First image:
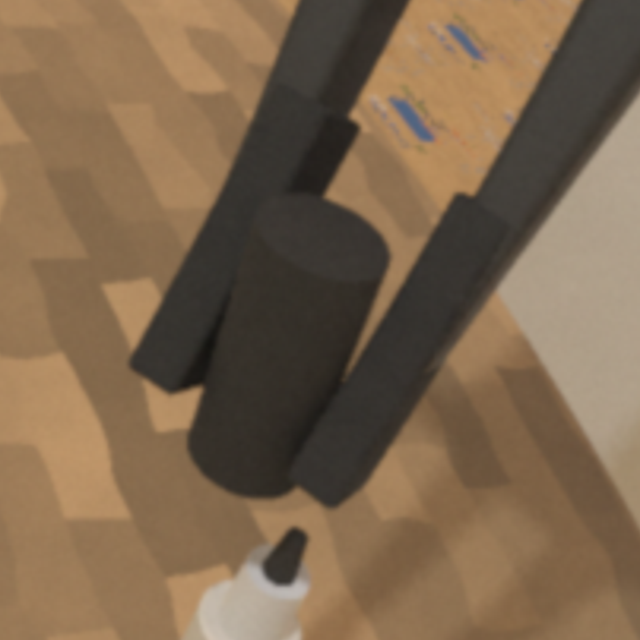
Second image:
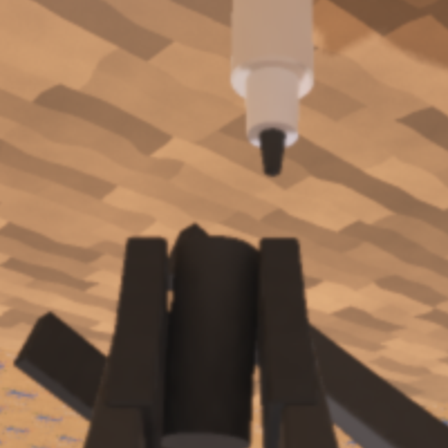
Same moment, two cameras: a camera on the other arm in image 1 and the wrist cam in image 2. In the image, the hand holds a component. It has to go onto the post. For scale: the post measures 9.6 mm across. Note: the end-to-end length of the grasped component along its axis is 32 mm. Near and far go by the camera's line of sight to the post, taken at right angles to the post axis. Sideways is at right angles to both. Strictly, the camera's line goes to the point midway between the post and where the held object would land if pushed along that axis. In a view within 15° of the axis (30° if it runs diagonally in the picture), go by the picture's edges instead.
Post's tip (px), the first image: x=297, y=535
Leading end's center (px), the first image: x=245, y=455
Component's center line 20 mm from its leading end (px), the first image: x=293, y=323
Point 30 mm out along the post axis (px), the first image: x=387, y=359
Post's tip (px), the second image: x=272, y=172
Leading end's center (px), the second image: x=218, y=252
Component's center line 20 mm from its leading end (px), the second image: x=209, y=369
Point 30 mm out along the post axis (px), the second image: x=272, y=345
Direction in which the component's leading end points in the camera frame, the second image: [0.03, -0.89, 0.45]
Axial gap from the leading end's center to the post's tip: 12 mm
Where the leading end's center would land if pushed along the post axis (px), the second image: x=220, y=189
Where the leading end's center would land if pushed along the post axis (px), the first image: x=215, y=522

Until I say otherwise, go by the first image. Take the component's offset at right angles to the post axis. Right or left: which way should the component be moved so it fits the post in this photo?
right

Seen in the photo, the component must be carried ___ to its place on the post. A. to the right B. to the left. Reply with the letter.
A

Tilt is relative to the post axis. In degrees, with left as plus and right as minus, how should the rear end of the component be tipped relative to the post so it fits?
-2°

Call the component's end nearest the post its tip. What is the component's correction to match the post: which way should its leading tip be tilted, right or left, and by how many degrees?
Left, 2 degrees
